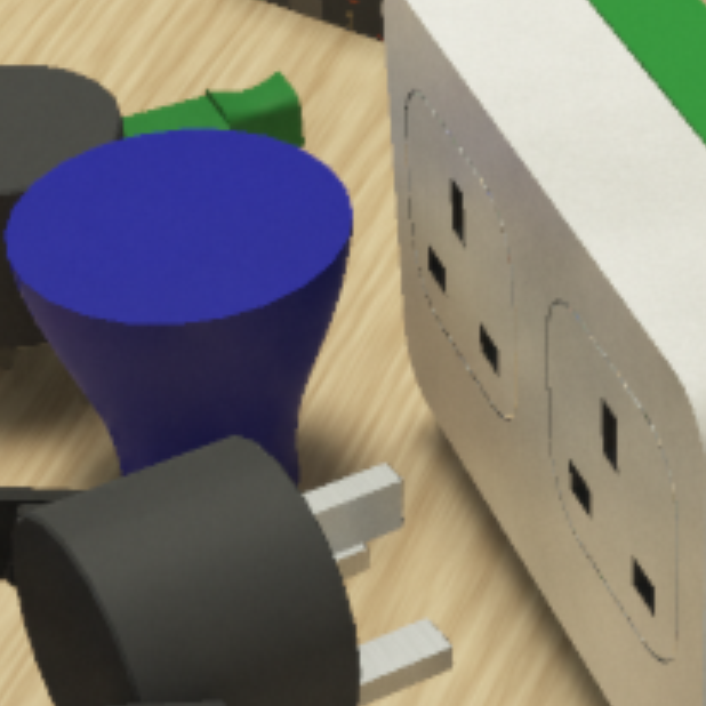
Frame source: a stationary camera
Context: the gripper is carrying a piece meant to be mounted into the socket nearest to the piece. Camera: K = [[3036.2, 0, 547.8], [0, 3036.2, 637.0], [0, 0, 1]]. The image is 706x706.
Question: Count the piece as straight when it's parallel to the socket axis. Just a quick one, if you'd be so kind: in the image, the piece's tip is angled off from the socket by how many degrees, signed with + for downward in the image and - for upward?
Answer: -6°
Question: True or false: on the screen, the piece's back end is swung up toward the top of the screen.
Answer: False
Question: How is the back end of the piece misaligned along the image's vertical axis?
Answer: Tilted down
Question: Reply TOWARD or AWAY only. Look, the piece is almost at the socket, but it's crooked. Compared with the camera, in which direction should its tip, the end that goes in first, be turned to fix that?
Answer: TOWARD
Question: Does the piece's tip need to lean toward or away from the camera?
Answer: It needs to lean toward the camera.
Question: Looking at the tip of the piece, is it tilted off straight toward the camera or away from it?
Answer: Away
